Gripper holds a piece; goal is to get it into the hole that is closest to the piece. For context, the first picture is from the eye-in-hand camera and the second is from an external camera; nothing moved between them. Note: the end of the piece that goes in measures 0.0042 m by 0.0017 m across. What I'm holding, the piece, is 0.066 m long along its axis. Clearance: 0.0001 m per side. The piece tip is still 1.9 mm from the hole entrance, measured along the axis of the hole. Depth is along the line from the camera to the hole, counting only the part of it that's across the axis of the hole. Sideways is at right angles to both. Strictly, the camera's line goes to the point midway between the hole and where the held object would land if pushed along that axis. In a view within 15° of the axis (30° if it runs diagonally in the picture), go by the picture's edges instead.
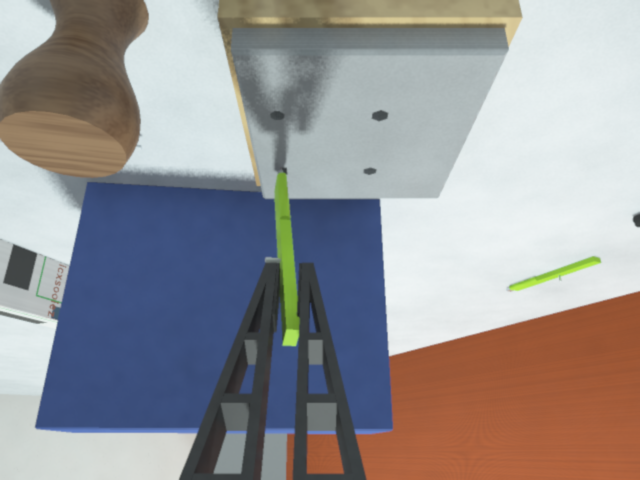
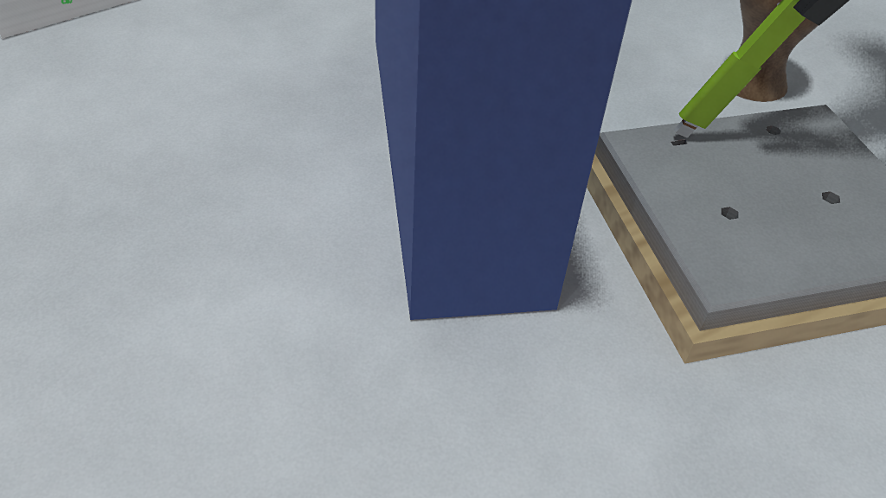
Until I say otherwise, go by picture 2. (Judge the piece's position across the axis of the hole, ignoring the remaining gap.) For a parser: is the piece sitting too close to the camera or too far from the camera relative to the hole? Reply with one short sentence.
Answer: It is too far from the camera.
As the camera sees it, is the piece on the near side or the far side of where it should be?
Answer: the far side
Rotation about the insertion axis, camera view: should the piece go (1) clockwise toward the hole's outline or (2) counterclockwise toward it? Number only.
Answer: 2
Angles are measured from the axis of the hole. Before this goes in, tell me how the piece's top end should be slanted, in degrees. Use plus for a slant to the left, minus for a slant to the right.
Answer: +22°
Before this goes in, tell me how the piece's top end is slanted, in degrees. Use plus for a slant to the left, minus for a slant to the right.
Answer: -22°
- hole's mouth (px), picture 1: (284, 171)
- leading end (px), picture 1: (279, 175)
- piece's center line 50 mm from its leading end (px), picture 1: (287, 287)
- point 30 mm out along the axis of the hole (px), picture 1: (281, 253)
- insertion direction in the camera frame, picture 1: [0.00, -0.92, 0.39]
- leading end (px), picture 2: (680, 133)
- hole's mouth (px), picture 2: (679, 142)
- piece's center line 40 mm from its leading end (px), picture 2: (786, 17)
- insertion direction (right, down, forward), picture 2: [-0.05, 0.69, 0.72]
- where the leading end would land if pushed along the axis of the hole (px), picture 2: (678, 139)
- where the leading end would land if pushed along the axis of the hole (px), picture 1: (279, 170)
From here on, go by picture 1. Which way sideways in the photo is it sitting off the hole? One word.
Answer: left
